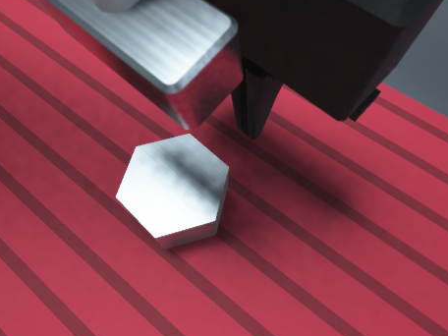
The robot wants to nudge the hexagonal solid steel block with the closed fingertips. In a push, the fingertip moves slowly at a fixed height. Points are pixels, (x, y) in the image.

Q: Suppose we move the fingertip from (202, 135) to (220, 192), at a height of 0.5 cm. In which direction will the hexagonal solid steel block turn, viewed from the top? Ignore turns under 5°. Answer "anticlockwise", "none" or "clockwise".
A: clockwise
